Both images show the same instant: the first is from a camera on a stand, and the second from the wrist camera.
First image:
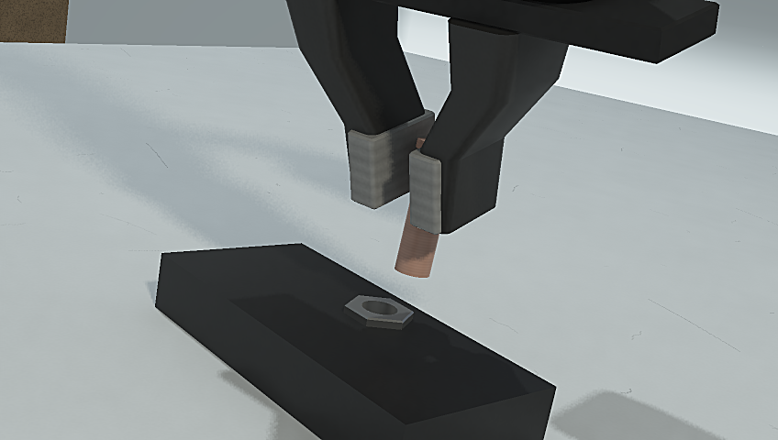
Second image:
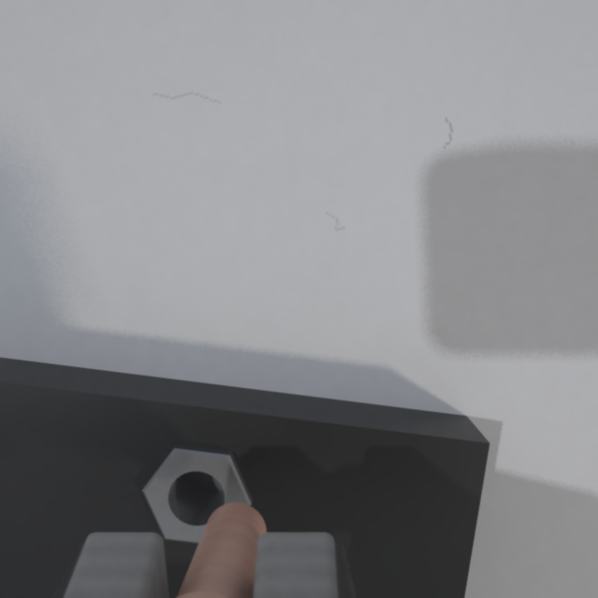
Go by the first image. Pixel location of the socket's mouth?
(379, 307)
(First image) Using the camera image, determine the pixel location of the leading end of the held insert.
(412, 271)
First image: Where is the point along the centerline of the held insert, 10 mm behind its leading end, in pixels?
(421, 231)
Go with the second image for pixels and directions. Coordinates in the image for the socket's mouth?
(196, 498)
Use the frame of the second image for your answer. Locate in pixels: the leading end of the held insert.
(236, 532)
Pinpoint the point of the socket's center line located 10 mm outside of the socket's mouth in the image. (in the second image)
(185, 527)
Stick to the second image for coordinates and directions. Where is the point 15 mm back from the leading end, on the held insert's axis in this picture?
(221, 582)
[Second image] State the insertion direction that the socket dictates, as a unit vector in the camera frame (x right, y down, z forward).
[0.00, -0.11, 0.99]
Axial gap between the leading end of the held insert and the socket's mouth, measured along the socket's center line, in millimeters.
12 mm
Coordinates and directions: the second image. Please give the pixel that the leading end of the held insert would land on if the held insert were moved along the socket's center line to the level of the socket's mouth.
(243, 497)
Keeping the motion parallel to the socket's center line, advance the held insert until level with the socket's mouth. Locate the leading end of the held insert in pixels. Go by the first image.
(402, 318)
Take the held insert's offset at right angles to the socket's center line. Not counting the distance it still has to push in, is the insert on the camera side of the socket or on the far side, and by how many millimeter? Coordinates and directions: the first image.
On the camera side, 4 mm.
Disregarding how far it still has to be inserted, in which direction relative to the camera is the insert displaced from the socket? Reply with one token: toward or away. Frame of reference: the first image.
toward
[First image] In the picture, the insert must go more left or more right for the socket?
More left
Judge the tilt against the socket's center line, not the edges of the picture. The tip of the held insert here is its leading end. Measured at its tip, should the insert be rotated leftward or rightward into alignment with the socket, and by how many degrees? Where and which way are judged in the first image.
Rightward, 2°
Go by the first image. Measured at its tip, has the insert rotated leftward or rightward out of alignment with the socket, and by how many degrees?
Leftward, 2°
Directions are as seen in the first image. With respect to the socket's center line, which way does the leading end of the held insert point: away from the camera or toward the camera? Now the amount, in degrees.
toward, 4°
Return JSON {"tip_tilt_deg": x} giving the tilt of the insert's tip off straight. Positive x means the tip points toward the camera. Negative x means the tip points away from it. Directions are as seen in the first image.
{"tip_tilt_deg": 4}
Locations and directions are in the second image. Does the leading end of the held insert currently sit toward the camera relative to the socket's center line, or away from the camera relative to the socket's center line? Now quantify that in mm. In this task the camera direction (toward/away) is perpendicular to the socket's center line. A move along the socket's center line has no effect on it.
toward, 2 mm
